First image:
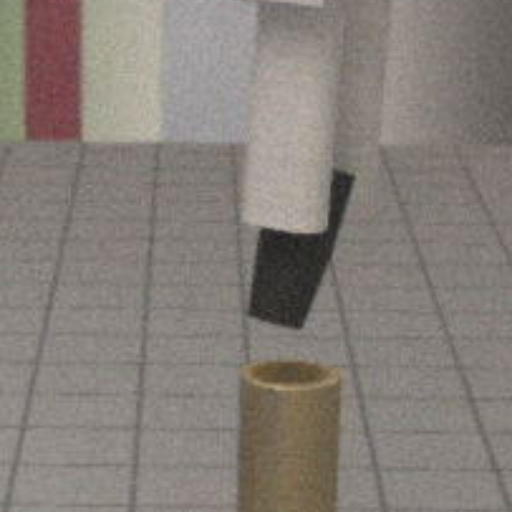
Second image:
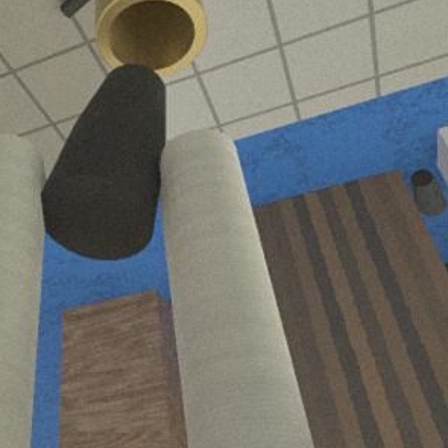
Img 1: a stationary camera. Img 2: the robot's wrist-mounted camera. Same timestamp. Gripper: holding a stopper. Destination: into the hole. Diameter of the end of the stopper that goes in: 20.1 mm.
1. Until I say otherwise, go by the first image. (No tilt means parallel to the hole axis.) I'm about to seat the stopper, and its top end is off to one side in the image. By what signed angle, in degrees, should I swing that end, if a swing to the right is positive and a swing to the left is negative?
-14°
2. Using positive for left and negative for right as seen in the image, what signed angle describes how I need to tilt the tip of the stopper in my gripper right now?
-14°
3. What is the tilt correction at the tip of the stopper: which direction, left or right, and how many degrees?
Right, 14°
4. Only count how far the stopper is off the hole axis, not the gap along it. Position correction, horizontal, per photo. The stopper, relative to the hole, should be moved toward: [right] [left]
Right
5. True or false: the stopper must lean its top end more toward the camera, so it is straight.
True
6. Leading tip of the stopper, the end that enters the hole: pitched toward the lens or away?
Toward the lens
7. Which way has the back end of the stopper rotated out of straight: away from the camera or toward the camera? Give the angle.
Away from the camera, 9°
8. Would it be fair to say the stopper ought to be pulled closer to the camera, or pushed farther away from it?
pulled
